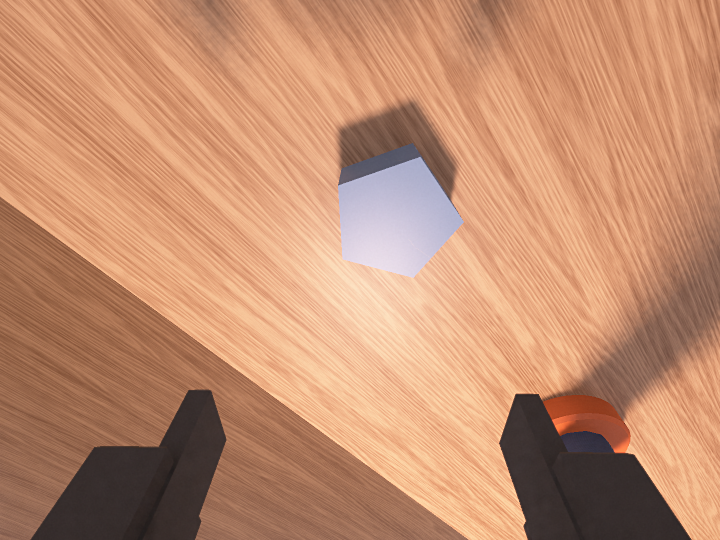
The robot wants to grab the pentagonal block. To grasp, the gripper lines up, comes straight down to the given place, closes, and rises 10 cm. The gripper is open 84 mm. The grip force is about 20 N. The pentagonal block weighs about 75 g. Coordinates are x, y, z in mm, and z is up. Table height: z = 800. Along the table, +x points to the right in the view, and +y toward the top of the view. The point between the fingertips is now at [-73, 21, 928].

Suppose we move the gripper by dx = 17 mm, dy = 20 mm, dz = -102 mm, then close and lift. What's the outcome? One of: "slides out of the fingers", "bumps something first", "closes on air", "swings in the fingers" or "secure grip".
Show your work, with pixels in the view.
Open fingertips: [316, 216] and [480, 217]
Their height above the table: 25 mm
Way in: clear.
The fingers overlap it by 5 mm from their tips.
Width at the pads: 62 mm
Once gripped, the pads press on it head-on.
Weight: about 75 g
Center of mass: [393, 212], 2 mm horizontally from the middle of where it's gripped
The pads can hold that.
Answer: secure grip

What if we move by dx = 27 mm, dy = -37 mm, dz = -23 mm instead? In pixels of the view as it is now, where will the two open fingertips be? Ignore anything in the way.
[326, 424] and [534, 426]

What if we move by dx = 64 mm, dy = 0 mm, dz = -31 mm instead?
[423, 341] and [652, 343]
